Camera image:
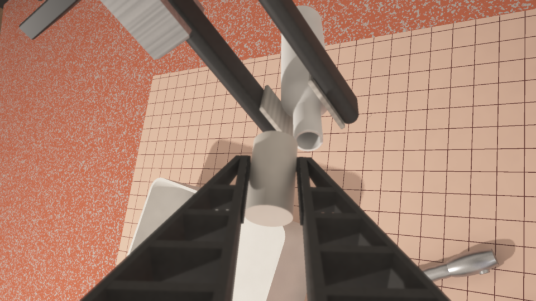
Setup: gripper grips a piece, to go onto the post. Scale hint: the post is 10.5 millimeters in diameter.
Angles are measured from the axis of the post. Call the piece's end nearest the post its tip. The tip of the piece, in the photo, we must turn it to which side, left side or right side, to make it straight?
left
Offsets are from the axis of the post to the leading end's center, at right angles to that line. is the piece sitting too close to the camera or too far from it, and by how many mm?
too close to the camera, 4.3 mm
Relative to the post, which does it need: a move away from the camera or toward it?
away
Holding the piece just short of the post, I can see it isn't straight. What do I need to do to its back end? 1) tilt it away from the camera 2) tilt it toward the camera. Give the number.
2
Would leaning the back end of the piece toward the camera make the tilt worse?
No
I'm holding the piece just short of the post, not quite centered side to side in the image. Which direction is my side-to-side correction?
Rightward.
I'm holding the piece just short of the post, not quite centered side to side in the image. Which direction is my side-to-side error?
Leftward.
